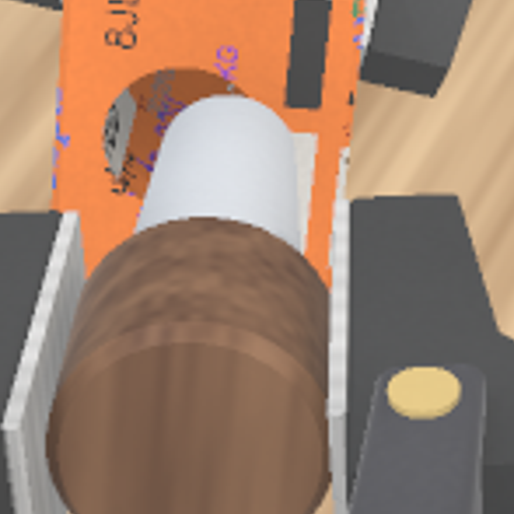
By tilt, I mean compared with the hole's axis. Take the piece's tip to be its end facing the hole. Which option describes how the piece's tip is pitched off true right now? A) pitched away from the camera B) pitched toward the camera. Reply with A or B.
A
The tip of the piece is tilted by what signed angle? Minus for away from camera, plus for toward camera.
-2°
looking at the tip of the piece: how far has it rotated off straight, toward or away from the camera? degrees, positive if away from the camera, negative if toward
+2°
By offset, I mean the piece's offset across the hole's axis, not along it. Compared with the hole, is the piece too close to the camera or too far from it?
Too close
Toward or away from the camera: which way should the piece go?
Away from the camera
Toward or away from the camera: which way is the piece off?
Toward the camera
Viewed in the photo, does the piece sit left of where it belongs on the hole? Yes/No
No
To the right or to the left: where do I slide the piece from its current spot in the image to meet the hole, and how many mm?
To the left, 4.2 mm
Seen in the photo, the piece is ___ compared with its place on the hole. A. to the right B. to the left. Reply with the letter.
A
